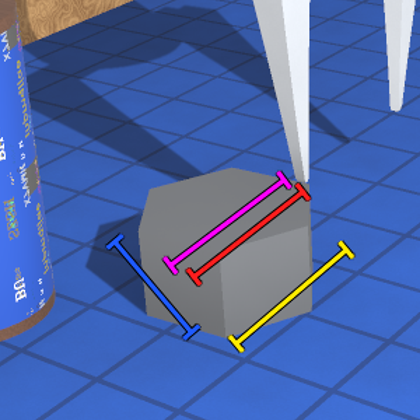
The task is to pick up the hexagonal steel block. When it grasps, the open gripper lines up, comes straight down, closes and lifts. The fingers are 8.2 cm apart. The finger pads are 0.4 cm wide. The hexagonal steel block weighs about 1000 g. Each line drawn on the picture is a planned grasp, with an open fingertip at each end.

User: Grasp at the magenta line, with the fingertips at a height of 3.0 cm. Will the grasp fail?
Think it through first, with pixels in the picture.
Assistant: Open fingertips: (170, 265) and (284, 180)
Way in: clear.
The fingers overlap it by 0.7 cm from their tips.
Width at the pads: 6.3 cm
Once gripped, the pads press on it head-on.
Weight: about 1000 g
Center of mass: (229, 248), 0.1 cm horizontally from the middle of where it's gripped
The pads can hold that.
Answer: No
